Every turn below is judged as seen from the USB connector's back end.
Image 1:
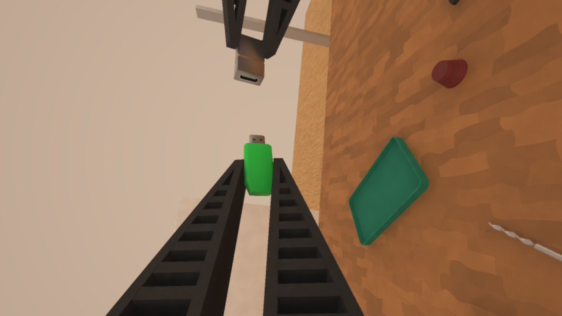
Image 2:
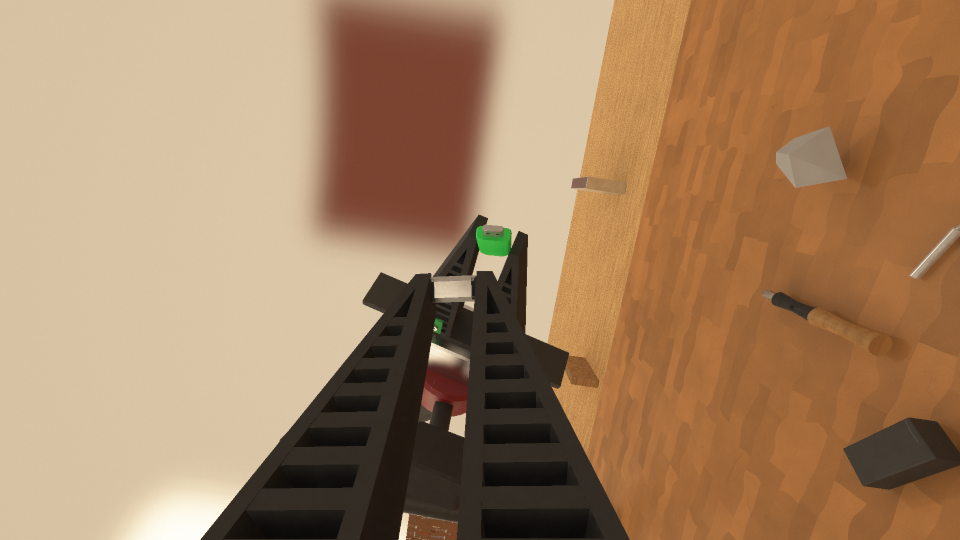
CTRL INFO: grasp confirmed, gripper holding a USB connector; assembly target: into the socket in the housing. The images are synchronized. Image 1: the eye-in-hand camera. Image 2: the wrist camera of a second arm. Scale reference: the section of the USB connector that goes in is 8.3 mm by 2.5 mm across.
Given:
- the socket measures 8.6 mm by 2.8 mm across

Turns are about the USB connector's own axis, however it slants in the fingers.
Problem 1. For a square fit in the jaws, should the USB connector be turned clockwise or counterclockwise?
counterclockwise
